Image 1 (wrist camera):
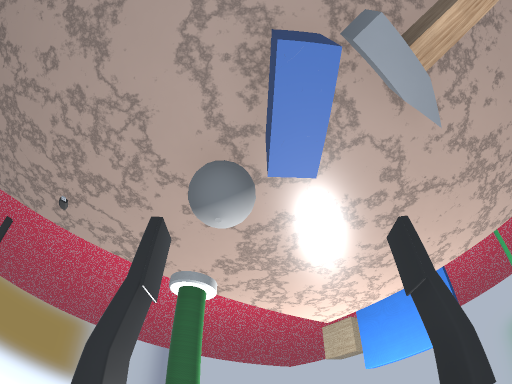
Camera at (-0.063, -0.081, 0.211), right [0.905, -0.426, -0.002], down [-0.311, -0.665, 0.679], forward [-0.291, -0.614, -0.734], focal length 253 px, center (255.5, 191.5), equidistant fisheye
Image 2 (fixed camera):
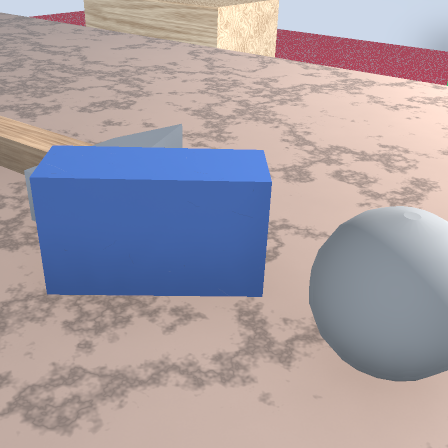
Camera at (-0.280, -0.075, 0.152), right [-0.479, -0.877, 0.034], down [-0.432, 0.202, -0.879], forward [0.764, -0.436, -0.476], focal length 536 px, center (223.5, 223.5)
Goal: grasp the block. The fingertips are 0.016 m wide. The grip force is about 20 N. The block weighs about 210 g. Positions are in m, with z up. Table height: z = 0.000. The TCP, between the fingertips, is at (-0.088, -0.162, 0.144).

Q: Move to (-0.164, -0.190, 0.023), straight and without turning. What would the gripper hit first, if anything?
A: The block
